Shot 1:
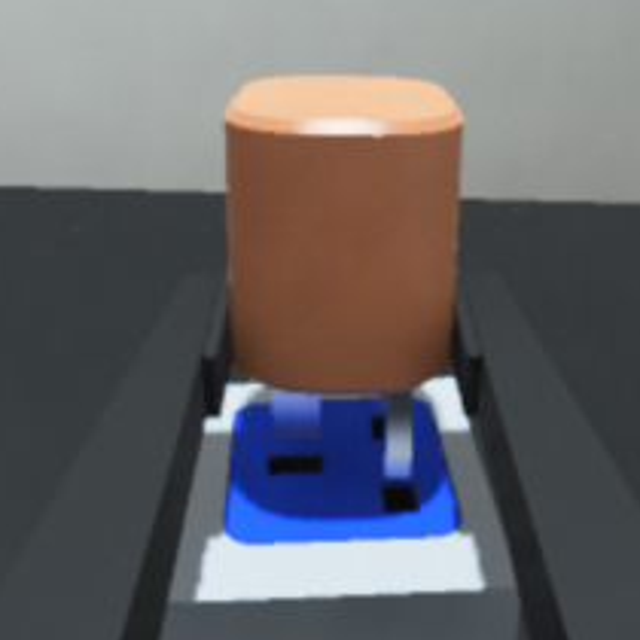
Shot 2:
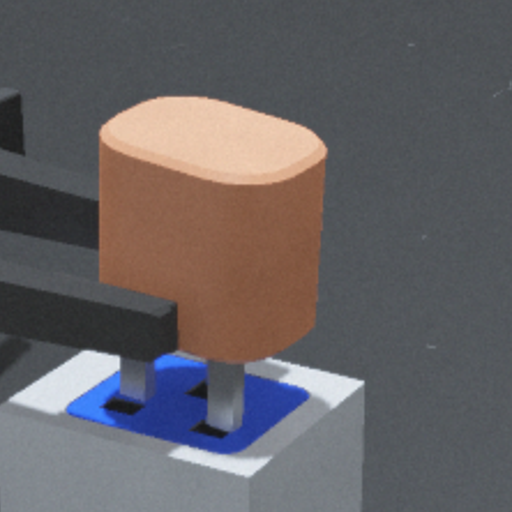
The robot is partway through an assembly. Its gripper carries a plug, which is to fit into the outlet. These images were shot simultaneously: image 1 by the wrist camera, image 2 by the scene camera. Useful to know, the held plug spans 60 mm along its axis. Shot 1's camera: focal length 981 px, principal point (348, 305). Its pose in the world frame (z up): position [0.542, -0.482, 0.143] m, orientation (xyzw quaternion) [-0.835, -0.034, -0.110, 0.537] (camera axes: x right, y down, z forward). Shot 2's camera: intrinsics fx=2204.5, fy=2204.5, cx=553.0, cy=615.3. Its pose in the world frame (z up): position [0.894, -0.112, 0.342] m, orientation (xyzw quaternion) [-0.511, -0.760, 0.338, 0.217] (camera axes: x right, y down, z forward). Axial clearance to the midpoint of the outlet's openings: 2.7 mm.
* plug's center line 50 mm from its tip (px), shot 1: (343, 158)
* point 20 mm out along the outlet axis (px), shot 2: (188, 316)
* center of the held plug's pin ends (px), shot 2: (205, 394)
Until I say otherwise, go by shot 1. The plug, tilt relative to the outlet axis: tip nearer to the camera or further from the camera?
nearer
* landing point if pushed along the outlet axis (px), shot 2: (205, 406)
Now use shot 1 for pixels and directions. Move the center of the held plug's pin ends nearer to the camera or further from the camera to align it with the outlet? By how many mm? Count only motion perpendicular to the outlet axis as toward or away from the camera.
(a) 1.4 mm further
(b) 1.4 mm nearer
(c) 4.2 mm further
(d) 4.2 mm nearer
d
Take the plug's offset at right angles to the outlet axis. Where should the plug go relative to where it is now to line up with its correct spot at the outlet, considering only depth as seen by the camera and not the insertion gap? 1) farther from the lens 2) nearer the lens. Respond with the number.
2
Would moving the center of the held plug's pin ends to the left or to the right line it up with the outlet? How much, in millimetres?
left, 0.2 mm
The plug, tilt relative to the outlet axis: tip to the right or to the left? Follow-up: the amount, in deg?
left, 1°
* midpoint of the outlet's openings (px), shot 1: (338, 462)
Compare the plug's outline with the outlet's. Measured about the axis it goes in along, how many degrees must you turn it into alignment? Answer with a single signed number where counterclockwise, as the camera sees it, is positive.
+3 degrees
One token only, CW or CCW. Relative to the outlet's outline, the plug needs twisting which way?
CCW
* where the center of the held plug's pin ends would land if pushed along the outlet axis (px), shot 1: (339, 449)
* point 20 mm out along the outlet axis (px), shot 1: (337, 361)
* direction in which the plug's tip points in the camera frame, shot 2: [-0.12, 0.83, 0.54]
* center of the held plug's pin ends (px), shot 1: (339, 436)
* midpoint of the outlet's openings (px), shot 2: (189, 401)
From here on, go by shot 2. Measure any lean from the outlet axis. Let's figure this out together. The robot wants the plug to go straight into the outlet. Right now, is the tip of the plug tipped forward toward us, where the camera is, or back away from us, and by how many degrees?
Back away from us, 3 degrees.
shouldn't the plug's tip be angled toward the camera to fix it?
yes
